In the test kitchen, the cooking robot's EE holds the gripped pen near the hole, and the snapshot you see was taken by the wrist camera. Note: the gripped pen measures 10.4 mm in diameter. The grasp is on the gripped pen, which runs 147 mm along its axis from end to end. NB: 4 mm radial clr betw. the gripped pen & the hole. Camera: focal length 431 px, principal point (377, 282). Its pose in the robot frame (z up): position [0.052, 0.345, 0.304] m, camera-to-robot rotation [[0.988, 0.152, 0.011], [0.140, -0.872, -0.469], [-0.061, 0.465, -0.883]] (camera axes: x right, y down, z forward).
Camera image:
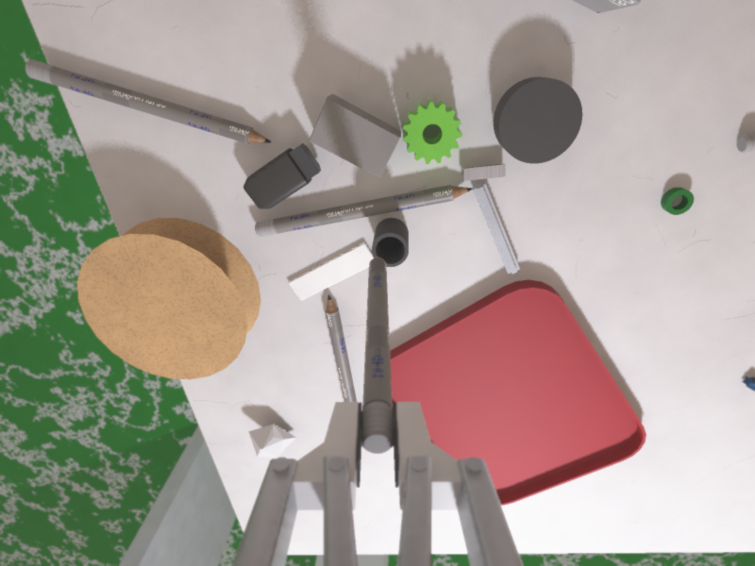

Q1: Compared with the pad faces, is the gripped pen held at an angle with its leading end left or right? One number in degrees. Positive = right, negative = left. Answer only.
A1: 0
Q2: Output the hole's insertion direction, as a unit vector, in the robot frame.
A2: [0.00, 0.00, -1.00]
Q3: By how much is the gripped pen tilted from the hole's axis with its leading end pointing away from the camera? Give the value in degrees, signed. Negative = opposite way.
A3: 1
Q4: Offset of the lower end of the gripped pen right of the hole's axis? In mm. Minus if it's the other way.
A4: -7
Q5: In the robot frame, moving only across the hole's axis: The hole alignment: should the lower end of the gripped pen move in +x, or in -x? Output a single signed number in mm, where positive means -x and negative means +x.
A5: -7
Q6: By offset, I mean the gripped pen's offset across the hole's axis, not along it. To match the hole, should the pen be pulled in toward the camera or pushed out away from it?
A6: Pulled in
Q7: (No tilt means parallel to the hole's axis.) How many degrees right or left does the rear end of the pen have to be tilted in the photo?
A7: 3° left.
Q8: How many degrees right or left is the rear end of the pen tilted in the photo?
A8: 3° right.
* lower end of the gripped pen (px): (377, 256)
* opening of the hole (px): (390, 250)
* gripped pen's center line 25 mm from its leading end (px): (377, 274)
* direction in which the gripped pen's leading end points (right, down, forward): [0.00, -0.46, 0.89]
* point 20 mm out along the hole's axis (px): (388, 263)
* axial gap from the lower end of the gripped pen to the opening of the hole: 9 mm
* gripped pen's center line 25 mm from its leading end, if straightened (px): (374, 274)
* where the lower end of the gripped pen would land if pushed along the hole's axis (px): (378, 251)
